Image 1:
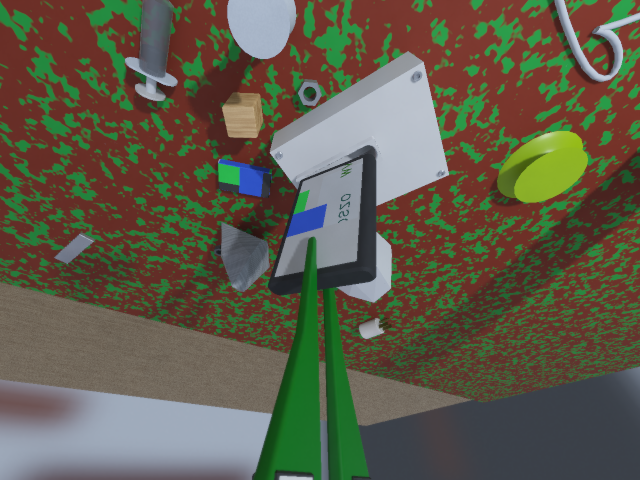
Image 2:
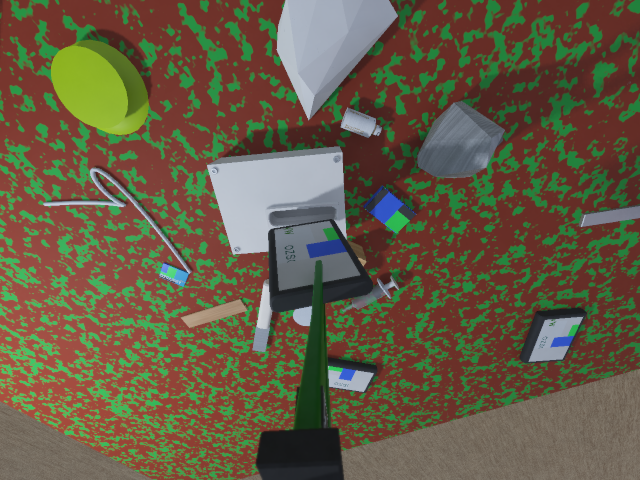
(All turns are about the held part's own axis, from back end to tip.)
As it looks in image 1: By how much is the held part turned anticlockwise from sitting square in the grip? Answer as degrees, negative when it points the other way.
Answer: 0.0
